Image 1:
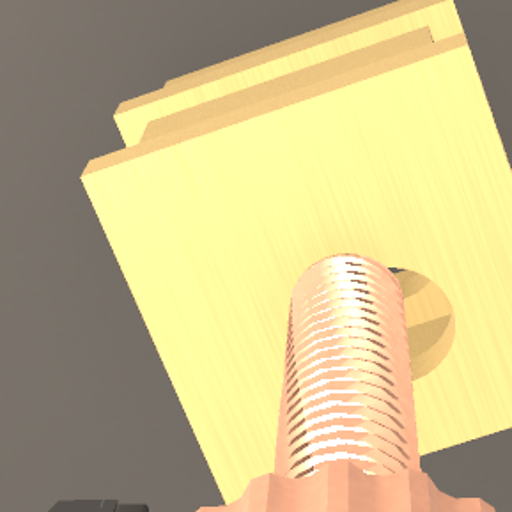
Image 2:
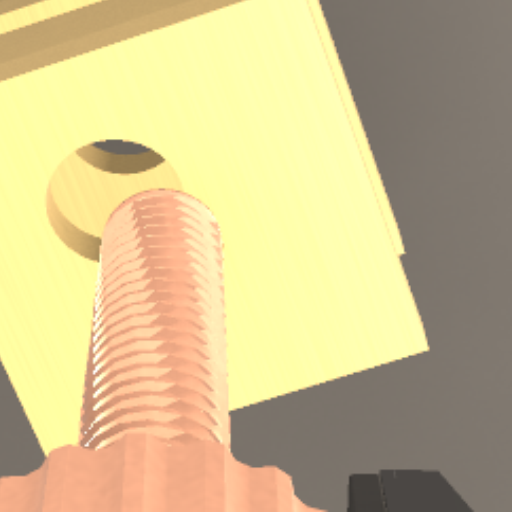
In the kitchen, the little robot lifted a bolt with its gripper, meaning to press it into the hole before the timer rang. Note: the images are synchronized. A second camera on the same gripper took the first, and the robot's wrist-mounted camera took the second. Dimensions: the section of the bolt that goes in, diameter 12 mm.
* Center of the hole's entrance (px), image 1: (390, 327)
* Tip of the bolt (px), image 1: (347, 304)
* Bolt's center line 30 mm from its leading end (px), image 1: (347, 471)
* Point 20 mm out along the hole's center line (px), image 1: (397, 431)
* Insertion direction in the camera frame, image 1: [0.00, -0.29, 0.96]
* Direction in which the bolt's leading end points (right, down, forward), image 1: [0.00, -0.29, 0.96]
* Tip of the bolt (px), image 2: (162, 240)
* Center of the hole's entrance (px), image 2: (115, 202)
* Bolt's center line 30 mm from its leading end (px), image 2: (154, 426)
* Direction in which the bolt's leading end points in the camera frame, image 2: [-0.02, -0.35, 0.94]
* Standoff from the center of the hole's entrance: 1 mm
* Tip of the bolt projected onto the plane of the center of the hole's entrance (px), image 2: (162, 233)
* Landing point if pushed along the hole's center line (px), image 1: (347, 297)
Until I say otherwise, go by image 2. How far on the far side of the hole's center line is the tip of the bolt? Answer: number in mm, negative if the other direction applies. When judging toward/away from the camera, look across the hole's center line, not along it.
3
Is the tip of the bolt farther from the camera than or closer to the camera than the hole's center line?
Farther
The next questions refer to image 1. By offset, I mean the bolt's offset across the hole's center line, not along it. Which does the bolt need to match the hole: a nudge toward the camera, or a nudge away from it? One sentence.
It needs a nudge away from the camera.
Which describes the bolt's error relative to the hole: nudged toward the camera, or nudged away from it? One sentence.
It's nudged toward the camera.
